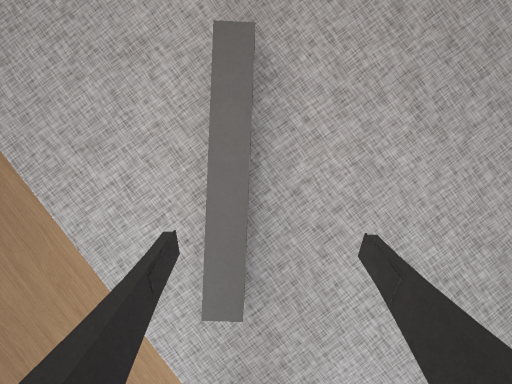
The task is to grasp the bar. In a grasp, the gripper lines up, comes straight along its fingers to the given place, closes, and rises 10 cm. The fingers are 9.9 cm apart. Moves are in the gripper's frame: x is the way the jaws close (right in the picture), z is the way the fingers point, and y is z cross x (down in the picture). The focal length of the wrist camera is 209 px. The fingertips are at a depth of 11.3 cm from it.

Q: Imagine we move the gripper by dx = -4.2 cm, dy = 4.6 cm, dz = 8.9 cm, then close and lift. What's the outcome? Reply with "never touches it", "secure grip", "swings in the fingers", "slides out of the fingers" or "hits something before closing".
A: secure grip

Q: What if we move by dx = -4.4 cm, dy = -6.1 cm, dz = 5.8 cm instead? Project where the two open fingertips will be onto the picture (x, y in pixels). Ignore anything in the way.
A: (127, 109) and (277, 113)

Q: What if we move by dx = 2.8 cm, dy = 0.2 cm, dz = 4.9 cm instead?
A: (237, 203) and (367, 205)
